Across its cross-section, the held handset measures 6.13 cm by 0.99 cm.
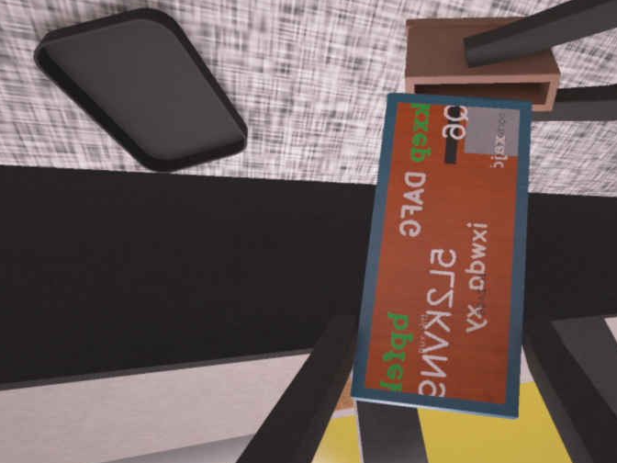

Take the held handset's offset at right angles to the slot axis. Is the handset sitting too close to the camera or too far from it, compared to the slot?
Too close
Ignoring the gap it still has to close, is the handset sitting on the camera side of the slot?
Yes
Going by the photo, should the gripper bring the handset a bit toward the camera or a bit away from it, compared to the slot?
A bit away from the camera, 11.4 mm.
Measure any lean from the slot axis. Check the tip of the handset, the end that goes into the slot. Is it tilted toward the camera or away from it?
Toward the camera
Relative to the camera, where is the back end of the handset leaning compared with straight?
Away from the camera
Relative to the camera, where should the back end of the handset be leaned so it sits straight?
Toward the camera
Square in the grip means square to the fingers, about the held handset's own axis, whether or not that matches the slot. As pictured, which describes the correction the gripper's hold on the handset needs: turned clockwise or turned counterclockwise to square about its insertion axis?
It needs to be turned clockwise.
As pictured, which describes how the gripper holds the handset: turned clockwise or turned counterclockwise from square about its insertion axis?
It's held turned counterclockwise from square.
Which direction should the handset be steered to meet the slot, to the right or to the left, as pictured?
It should be steered to the right.
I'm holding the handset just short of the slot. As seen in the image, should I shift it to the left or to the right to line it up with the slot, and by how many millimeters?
To the right, 10.2 mm
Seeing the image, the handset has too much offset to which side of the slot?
The left
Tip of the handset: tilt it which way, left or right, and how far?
10° to the left
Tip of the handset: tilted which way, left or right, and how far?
10° to the right
